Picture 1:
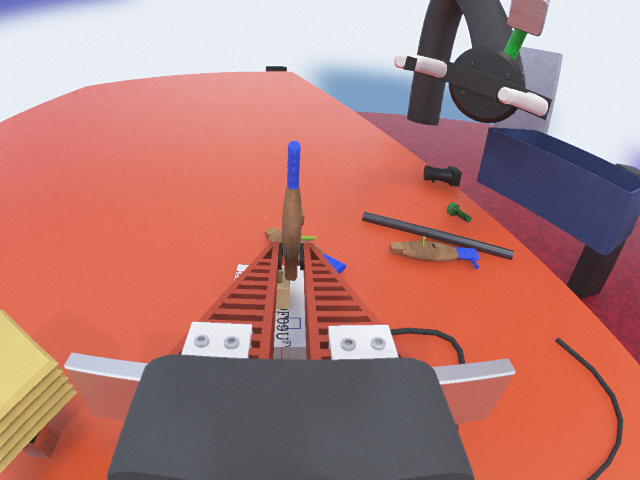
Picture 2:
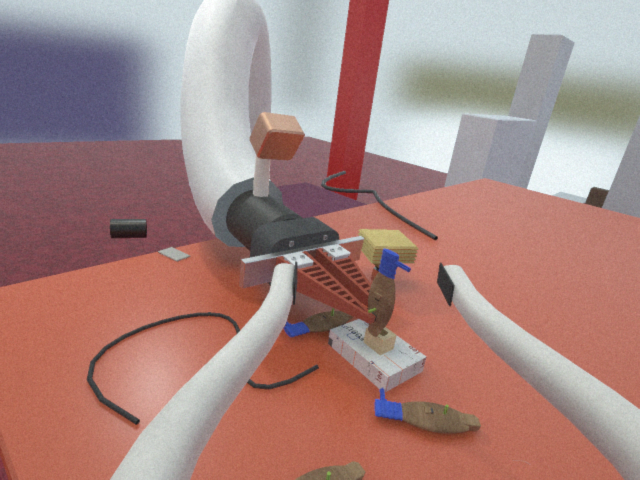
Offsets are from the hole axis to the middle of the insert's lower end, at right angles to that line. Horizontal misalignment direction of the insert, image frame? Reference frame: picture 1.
right
